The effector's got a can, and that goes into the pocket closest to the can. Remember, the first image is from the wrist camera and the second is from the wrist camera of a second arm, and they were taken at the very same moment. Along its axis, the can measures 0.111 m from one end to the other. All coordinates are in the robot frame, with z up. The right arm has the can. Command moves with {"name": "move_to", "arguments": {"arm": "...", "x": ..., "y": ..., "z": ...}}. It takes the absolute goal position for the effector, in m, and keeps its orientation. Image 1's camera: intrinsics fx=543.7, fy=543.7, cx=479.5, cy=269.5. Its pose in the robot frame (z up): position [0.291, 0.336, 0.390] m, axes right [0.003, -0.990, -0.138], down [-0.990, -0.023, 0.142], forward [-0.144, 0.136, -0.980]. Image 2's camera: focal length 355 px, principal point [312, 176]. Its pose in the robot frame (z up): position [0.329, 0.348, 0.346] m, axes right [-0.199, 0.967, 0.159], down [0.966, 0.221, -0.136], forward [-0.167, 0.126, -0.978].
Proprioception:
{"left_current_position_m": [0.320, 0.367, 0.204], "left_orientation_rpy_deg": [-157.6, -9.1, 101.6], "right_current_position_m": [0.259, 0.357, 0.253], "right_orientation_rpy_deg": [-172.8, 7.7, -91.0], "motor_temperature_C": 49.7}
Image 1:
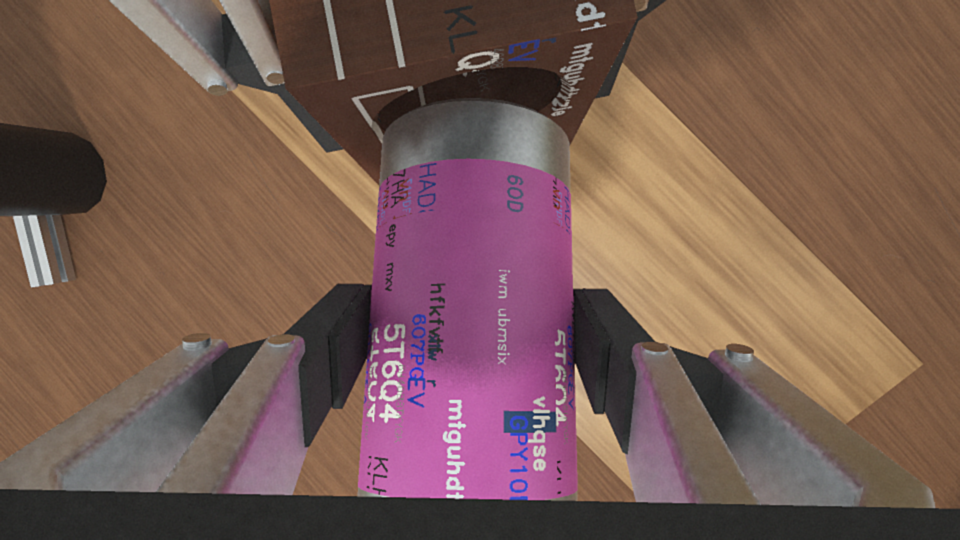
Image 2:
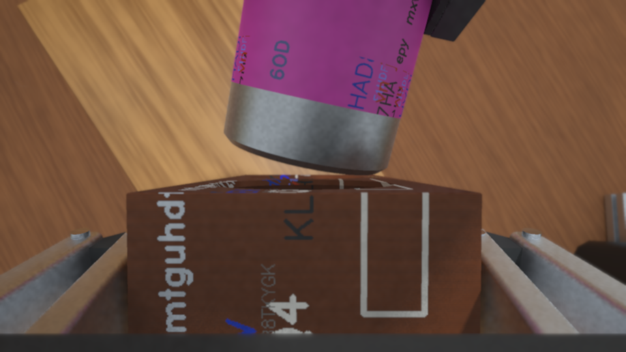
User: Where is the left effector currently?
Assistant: [0.320, 0.367, 0.204]
